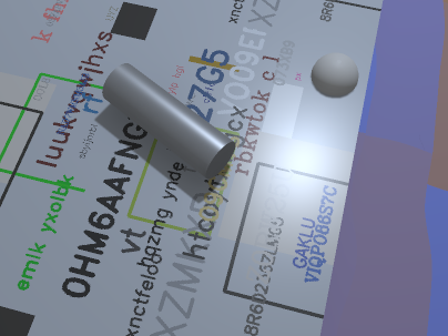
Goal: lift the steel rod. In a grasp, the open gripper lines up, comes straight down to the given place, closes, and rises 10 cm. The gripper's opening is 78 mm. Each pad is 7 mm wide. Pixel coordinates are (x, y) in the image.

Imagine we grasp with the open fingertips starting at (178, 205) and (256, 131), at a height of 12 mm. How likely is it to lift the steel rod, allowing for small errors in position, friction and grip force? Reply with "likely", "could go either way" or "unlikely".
could go either way
